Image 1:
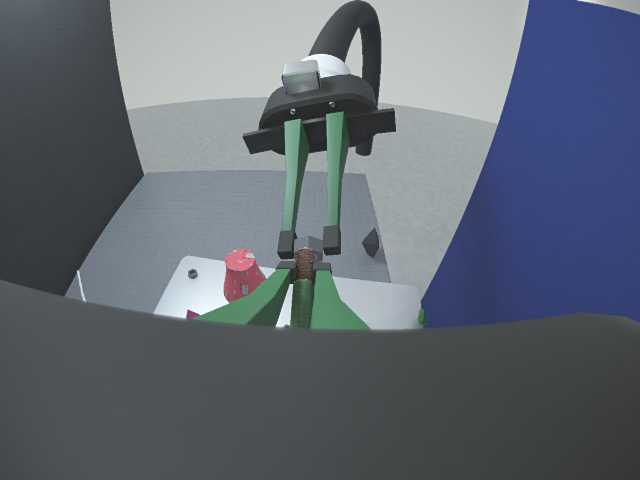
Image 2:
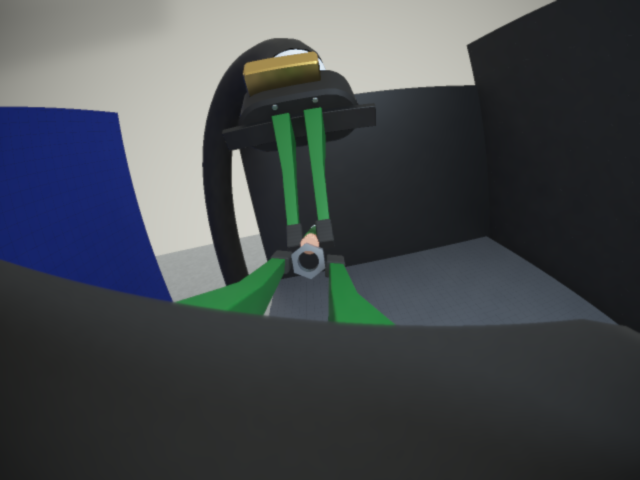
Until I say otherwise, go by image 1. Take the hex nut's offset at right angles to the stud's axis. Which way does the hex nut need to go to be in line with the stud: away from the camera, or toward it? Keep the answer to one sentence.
It needs to go toward the camera.
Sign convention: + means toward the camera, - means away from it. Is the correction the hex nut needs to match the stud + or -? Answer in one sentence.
The correction is +.
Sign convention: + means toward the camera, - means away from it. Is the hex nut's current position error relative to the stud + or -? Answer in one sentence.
The error is -.
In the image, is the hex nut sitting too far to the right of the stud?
Yes
